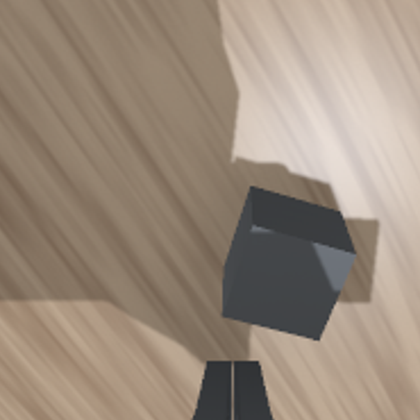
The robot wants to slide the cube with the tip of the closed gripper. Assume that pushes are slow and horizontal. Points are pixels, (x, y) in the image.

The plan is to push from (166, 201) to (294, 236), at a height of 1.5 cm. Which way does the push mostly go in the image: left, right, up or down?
right

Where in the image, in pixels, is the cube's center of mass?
(284, 261)

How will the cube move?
It slides, and turns clockwise by about 35° (seen from above).
